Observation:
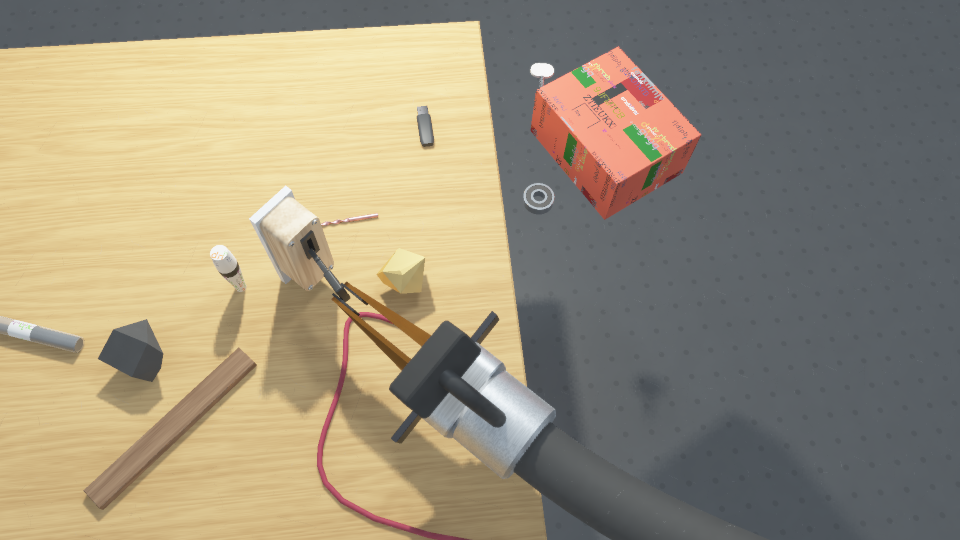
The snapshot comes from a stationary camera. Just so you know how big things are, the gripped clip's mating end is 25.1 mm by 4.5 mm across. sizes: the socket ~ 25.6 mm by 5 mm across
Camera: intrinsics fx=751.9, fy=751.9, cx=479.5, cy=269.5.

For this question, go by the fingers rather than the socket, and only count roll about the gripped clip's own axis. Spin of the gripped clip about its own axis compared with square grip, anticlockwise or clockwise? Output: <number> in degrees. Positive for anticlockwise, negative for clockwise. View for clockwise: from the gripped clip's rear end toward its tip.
-5
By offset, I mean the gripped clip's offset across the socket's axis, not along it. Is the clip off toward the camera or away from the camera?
away from the camera
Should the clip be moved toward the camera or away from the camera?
toward the camera
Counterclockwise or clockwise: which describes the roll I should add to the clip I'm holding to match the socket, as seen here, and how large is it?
Clockwise, 9°.
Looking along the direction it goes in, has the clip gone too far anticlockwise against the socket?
Yes
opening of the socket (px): (311, 246)
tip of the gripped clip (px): (313, 254)
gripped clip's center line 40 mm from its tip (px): (337, 287)
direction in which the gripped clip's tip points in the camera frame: [-0.60, -0.73, 0.34]
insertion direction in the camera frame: [-0.77, -0.58, 0.25]
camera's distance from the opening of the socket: 68.1 cm
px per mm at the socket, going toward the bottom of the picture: 1.1
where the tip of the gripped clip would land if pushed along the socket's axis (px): (311, 252)
